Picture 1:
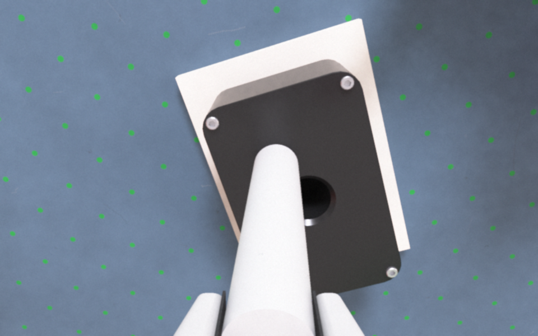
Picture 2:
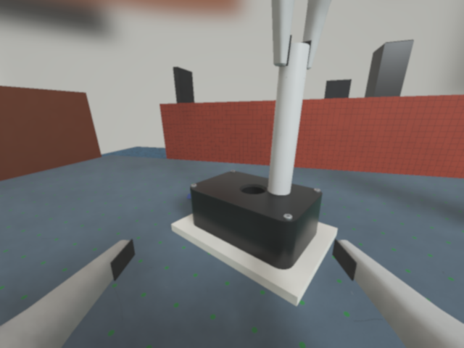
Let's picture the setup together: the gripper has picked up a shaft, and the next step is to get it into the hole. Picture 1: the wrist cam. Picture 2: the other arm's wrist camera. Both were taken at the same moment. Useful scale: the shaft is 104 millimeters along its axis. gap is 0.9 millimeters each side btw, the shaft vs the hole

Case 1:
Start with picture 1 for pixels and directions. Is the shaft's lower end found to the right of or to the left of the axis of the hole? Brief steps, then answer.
Tip at (276, 165), hole at (308, 201)
Gap along the axis ≈ 0.5 mm
Pushed straight in, it lands at (276, 165)
Its miss has a component of 27.2 px to the left
Scale that way ≈ 2.31 px/mm
Offset = 27.2 / 2.31 = 11.8 mm
Answer: Left

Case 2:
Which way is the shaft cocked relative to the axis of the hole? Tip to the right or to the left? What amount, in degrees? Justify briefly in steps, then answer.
Tip at (276, 165)
50 mm back along its center line: (273, 219)
If it were straight, that would be at (278, 222)
The difference has a component of 4.4 px to the left
At about 3.19 px/mm, that's 4.4 / 3.19 = 1.4 mm
Its back end leans asin(1.4 / 50) = 2° that way, so its tip points to the right
Answer: Right, 2 degrees

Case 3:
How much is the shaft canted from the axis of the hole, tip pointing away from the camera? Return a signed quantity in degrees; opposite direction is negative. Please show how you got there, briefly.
Tip at (276, 165)
50 mm back along its center line: (273, 219)
If it were straight, that would be at (278, 222)
The difference has a component of 4.1 px nearer to the camera
At about 2.82 px/mm, that's 4.1 / 2.82 = 1.5 mm
Its back end leans asin(1.5 / 50) = 2° that way, so its tip points further from the camera
Answer: 2

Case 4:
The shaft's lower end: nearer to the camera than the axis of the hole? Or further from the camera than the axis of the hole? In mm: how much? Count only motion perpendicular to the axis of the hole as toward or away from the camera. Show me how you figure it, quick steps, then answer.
Picture 1: tip at (276, 165), hole at (308, 201)
Picture 2: tip at (278, 190), hole at (253, 188)
Let g be the gap along the axis, d the offset away from picture 1's camera, and s the offset to the right in picture 1
s ≈ -11.8 mm
In picture 1 it looks -17.3 mm out along the axis: 0.45 g + 0.89 d + 0.06 s = -17.3
In picture 2 it looks -1.1 mm out along the axis: 0.93 g + 0.25 d - 0.27 s = -1.1
Solving: g = 0.5 mm, d = -18.9 mm
Answer: Nearer, 18.9 mm

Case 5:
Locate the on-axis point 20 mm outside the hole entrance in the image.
(312, 223)

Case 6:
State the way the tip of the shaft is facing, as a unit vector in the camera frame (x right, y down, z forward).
[0.03, -0.34, 0.94]

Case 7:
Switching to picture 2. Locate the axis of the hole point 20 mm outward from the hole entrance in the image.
(253, 167)

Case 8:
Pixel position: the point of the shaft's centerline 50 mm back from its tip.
(285, 130)

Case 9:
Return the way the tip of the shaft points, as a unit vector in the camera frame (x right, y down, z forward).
[-0.02, 0.94, 0.34]

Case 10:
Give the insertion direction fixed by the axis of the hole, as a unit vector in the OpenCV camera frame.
[0.02, 0.94, 0.34]

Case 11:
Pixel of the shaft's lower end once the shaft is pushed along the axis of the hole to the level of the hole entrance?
(278, 191)

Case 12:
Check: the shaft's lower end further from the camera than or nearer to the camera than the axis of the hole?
Nearer

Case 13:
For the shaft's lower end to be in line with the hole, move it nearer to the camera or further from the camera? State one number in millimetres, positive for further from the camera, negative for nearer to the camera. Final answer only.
2.7
